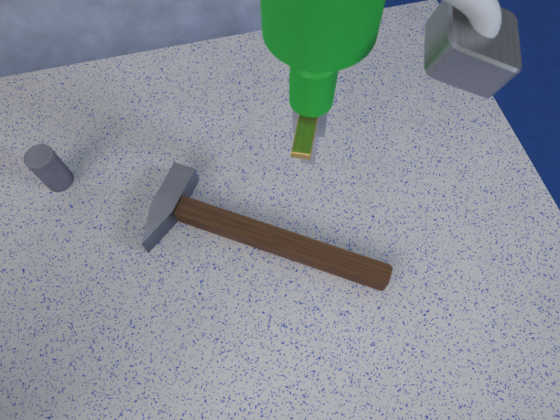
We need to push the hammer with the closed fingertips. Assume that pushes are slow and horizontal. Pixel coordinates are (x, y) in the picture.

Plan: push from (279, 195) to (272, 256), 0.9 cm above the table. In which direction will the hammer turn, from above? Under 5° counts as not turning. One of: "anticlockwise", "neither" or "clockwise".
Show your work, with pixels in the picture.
In the picture, it goes mostly down.
The center of mass is at (185, 206).
The push's line passes right of the center of mass.
Pushing down, right of the center of mass, turns it clockwise.
Answer: clockwise
